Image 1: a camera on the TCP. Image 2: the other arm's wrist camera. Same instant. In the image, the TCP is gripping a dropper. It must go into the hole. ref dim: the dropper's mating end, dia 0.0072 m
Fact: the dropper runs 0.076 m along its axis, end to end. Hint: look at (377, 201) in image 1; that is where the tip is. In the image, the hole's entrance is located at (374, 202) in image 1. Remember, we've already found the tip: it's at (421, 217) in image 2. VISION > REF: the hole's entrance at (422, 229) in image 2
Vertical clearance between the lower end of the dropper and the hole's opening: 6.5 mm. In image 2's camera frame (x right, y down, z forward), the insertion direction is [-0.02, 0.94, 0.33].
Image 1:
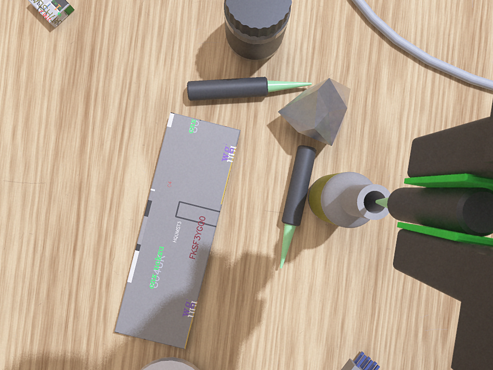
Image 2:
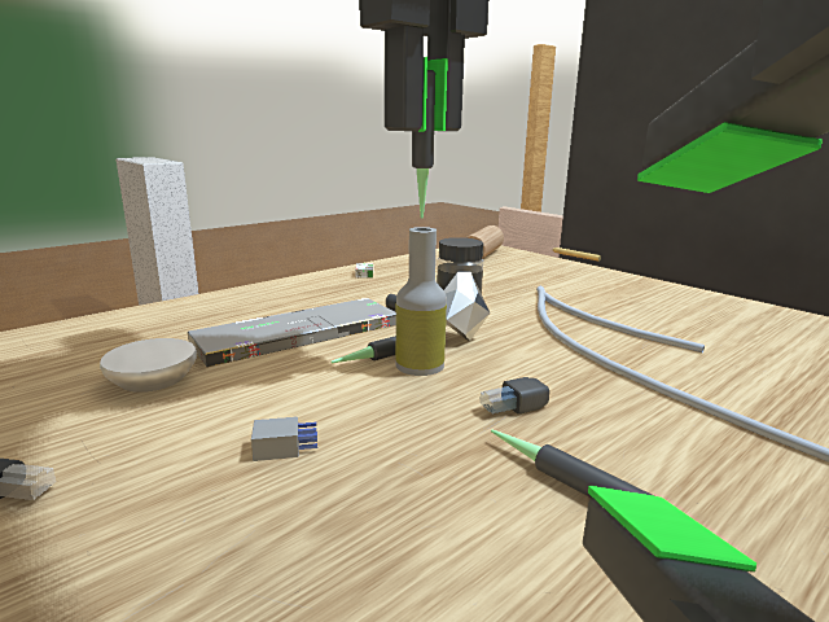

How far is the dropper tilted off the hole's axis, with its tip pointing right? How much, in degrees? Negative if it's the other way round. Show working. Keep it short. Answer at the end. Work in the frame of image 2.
Tip at (421, 217)
30 mm back along its center line: (422, 162)
If it were straight, that would be at (422, 162)
The difference has a component of 0.3 px left
At about 1.84 px/mm, that's 0.3 / 1.84 = 0.2 mm
Its tail end leans asin(0.2 / 30) = 0° that way
Answer: 0
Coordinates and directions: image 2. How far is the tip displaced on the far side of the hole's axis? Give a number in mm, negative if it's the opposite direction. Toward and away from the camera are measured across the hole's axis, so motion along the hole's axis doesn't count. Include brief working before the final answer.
Image 2: tip at (421, 217), hole at (422, 229)
Image 1: tip at (377, 201), hole at (374, 202)
Let g be the gap along the axis, d the offset away from image 2's camera, and s the offset to the right in image 2
s ≈ -0.7 mm
In image 2 it looks 6.6 mm out along the axis: 0.98 g + 0.19 d = 6.6
In image 1 it looks 0.9 mm out along the axis: 0.31 g - 0.67 d + 0.67 s = 0.9
Solving: g = 6.5 mm, d = 1.0 mm
Answer: 1.0
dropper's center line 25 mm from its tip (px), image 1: (400, 204)
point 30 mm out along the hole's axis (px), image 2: (424, 175)
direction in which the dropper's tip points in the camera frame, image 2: [-0.01, 0.94, 0.33]
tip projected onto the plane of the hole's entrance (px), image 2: (421, 229)
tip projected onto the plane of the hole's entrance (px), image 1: (372, 201)
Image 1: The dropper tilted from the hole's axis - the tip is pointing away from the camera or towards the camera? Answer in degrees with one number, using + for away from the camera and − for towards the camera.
0
